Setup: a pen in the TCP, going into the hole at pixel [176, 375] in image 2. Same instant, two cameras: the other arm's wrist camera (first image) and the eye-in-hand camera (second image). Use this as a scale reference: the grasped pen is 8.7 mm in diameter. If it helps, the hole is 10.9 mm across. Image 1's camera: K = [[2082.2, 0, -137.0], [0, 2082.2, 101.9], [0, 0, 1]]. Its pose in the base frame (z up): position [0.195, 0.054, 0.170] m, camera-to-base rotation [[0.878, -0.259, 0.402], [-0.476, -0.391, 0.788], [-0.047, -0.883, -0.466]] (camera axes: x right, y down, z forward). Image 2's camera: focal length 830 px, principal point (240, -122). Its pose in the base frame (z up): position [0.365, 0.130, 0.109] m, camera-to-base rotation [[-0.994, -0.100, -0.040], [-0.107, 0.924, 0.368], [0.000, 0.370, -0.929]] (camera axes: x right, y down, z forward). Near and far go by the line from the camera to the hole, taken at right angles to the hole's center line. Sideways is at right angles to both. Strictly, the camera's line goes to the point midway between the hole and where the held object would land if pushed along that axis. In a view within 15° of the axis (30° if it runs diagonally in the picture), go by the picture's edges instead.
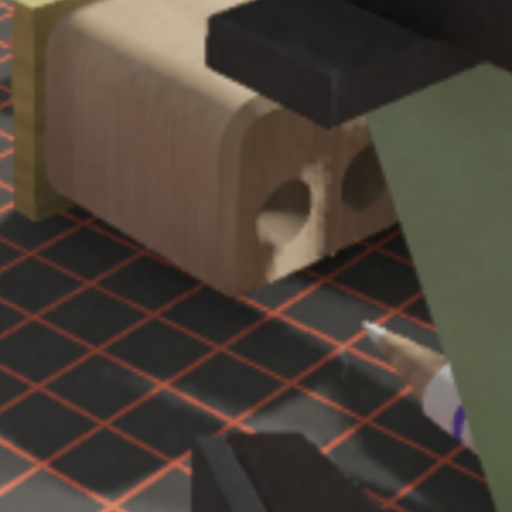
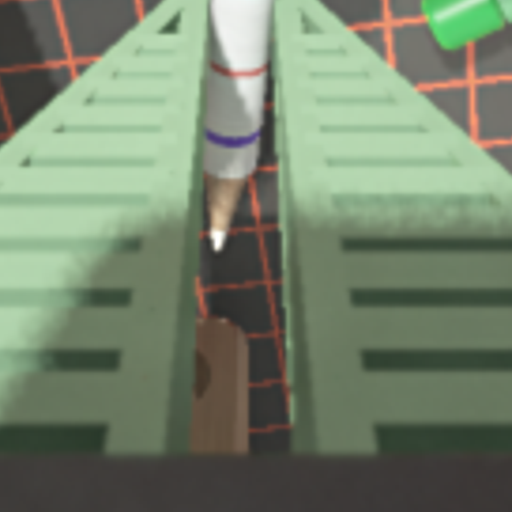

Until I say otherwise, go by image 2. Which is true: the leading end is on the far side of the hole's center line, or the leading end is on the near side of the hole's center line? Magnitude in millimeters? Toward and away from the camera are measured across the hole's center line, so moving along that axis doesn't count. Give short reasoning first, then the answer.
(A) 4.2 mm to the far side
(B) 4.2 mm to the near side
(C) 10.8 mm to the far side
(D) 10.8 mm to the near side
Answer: Image 2: leading end at (217, 247), hole at (176, 375)
Image 1: leading end at (363, 324), hole at (285, 213)
Let g be the gap along the axis, d the offset away from image 2's camera, and s the offset to the right in image 2
s ≈ 6.9 mm
In image 2 it looks 16.4 mm out along the axis: 0.61 g + 0.79 d - 0.03 s = 16.4
In image 1 it looks 7.8 mm across the axis (down is positive): 0.72 d + 0.69 s = 7.8
Solving: g = 21.8 mm, d = 4.2 mm
Final answer: A

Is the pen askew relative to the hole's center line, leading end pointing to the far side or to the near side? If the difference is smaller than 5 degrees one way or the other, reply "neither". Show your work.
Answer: If it were straight, the pen would be seen about 45° from end-on
It's seen about 47° from end-on
Its tail end leans 47 - 45 = 2° to the far side, so its leading end points to the near side
Final answer: neither

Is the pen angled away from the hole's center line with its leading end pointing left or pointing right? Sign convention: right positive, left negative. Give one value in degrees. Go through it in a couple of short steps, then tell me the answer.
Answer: Leading end at (217, 247)
30 mm back along its center line: (235, 78)
If it were straight, that would be at (215, 83)
The difference has a component of 20.2 px right
At about 7.02 px/mm, that's 20.2 / 7.02 = 2.9 mm
Its tail end leans asin(2.9 / 30) = 6° that way, so its leading end points left
Final answer: -6
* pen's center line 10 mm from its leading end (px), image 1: (415, 363)
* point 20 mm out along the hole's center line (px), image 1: (391, 273)
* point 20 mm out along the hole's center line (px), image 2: (173, 280)
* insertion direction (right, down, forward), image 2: [0.00, 0.93, 0.37]
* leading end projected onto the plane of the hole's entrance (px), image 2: (219, 348)
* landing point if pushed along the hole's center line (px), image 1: (249, 257)
